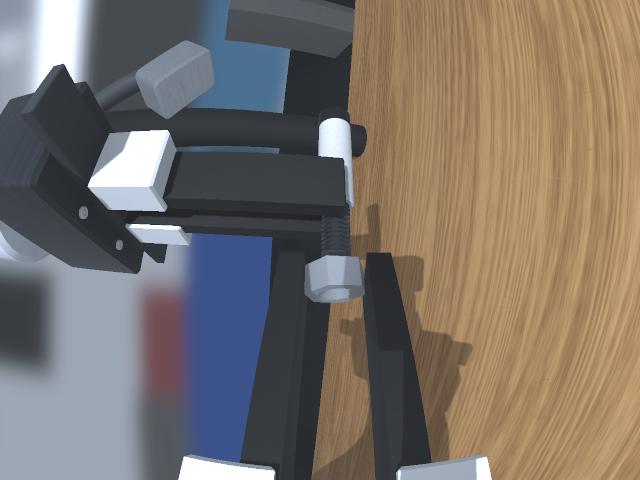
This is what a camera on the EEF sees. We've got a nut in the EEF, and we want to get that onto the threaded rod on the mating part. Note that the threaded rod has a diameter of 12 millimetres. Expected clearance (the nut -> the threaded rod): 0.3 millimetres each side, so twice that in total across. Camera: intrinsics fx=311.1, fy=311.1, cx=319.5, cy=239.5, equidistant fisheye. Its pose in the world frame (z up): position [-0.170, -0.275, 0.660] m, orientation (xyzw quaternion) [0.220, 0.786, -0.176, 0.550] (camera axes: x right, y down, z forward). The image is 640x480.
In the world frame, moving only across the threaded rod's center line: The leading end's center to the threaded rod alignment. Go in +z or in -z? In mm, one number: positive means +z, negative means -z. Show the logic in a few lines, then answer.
Move right ≈ 0.8 mm, along [-0.34, 0.17, -0.92]
Move away from the camera ≈ 9.3 mm, along [0.92, -0.14, -0.36]
z: 0.8 × -0.92 + 9.3 × -0.36 = -4.1 mm
Final answer: -4.1

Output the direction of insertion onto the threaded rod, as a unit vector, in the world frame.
[-0.20, -0.97, -0.11]

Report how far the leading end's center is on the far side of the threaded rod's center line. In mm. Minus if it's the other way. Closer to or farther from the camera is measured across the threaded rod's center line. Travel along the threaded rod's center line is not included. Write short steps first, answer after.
Leading end at (334, 266), threaded rod at (336, 256)
Gap along the axis ≈ 7.2 mm
Pushed straight on, it lands at (333, 247)
Its miss has a component of 8.7 px toward the camera
Scale that way ≈ 0.94 px/mm
Offset = 8.7 / 0.94 = 9.3 mm
Final answer: -9.3

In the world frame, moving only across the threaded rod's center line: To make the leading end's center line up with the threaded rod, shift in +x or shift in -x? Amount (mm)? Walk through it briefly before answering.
Move right ≈ 0.8 mm, along [-0.34, 0.17, -0.92]
Move away from the camera ≈ 9.3 mm, along [0.92, -0.14, -0.36]
x: 0.8 × -0.34 + 9.3 × 0.92 = 8.3 mm
Final answer: +x, 8.3 mm

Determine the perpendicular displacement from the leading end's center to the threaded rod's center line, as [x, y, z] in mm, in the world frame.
[8.3, -1.2, -4.1]

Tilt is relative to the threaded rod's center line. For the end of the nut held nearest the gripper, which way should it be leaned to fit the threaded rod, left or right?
left

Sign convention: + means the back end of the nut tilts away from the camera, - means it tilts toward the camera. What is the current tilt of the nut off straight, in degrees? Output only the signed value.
-4

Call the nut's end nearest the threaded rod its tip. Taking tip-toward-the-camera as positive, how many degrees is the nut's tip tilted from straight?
-4 degrees

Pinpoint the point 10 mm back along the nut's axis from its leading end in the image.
(336, 293)

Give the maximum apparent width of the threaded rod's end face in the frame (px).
29 px

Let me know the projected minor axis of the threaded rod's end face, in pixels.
10 px

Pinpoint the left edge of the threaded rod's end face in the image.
(321, 256)

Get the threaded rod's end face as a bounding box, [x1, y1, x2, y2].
[321, 251, 351, 261]

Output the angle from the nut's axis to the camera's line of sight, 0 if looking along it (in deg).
68 deg

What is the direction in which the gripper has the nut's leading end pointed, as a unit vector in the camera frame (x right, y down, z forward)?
[-0.06, -0.89, 0.46]
